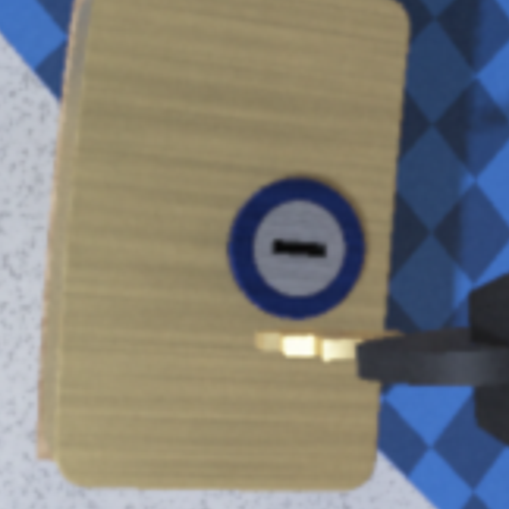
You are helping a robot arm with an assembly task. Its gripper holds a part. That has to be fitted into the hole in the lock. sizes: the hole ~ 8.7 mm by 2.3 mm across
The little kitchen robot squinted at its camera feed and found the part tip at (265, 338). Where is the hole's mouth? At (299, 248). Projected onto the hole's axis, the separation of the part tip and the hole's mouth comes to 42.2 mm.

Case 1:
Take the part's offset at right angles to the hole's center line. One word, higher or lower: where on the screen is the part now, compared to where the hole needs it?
lower
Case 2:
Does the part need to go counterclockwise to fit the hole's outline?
No
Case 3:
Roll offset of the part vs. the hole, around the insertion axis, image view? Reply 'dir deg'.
ccw 8
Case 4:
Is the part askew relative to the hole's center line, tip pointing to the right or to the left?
left
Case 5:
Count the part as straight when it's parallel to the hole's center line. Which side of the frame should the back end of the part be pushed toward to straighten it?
Left
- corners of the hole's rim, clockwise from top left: (272, 238), (327, 243), (326, 258), (271, 253)
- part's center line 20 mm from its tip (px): (375, 346)
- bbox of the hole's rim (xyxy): [271, 238, 327, 258]
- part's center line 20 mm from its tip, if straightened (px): (317, 352)
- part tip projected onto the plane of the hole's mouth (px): (192, 318)
